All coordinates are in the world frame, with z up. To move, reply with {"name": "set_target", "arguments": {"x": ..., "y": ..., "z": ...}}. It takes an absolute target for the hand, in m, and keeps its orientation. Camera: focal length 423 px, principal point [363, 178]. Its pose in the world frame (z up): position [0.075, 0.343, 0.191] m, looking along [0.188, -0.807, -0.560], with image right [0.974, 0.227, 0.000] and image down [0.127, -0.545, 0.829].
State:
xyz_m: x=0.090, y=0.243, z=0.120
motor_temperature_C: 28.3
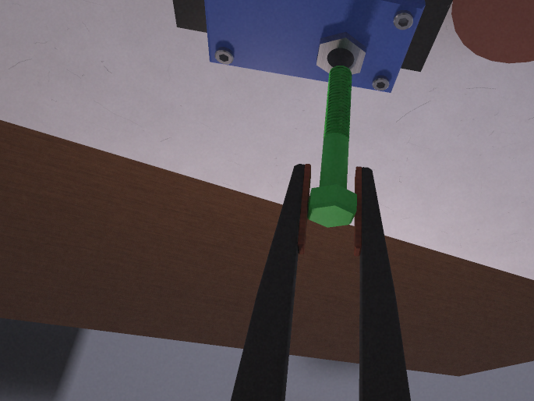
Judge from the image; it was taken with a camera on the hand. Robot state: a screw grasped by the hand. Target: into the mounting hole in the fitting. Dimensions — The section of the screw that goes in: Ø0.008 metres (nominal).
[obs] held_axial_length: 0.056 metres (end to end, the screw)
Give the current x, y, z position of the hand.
x=0.090, y=0.243, z=0.120

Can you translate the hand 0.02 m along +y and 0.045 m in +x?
{"name": "set_target", "arguments": {"x": 0.135, "y": 0.263, "z": 0.120}}
